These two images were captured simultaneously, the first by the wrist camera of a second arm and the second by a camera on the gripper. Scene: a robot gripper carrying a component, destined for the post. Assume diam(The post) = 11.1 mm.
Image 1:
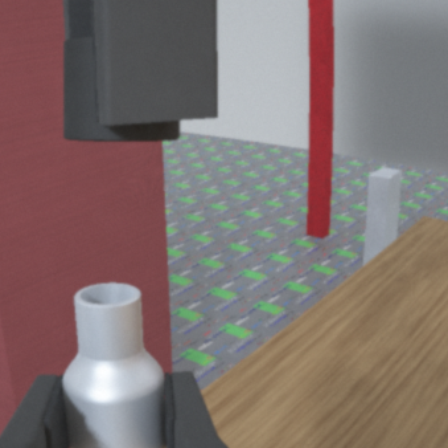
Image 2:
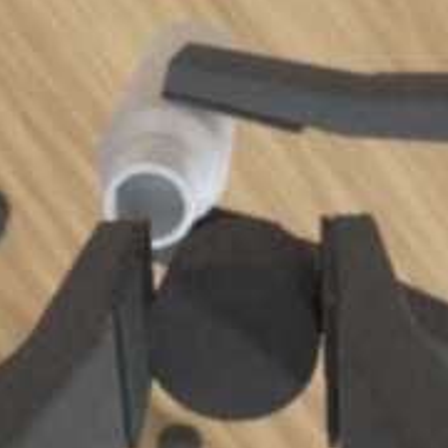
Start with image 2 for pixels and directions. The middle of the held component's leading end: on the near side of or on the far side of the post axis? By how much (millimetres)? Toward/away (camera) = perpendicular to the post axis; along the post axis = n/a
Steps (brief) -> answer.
Image 2: leading end at (244, 291), post at (148, 206)
Image 1: leading end at (121, 138), post at (107, 294)
Let g be the gap along the axis, d the offset away from image 2's camera, and s the offset to the right in image 2
s ≈ 12.2 mm
In image 2 it looks 5.3 mm out along the axis: 0.37 g + 0.92 d - 0.1 s = 5.3
In image 1 it looks 21.1 mm out along the axis: 0.94 g + 0.02 d - 0.35 s = 21.1
Solving: g = 27.1 mm, d = -3.8 mm
Answer: Near side, 3.8 mm
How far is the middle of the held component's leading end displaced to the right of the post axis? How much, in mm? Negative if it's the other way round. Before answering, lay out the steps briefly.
Leading end at (244, 291), post at (148, 206)
Gap along the axis ≈ 27.1 mm
Pushed straight on, it lands at (252, 198)
Its miss has a component of 101.1 px right
Scale that way ≈ 8.27 px/mm
Offset = 101.1 / 8.27 = 12.2 mm
Answer: 12.2
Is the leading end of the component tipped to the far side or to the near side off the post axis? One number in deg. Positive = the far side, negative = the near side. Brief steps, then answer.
If it were straight, the component would be seen about 25° from end-on
It's seen about 22° from end-on
Its tail end leans 25 - 22 = 3° to the near side, so its leading end points to the far side
Answer: 3
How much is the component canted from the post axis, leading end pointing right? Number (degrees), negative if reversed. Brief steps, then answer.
Leading end at (244, 291)
10 mm back along its center line: (234, 329)
If it were straight, that would be at (240, 336)
The difference has a component of 7.6 px left
At about 10.83 px/mm, that's 7.6 / 10.83 = 0.7 mm
Its tail end leans asin(0.7 / 10) = 4° that way, so its leading end points right
Answer: 4
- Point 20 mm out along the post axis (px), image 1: (99, 175)
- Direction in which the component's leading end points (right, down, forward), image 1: [-0.01, 0.97, 0.23]
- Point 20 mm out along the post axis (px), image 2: (127, 272)
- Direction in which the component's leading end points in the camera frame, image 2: [0.07, -0.11, 0.99]
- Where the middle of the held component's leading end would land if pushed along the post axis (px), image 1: (131, 321)
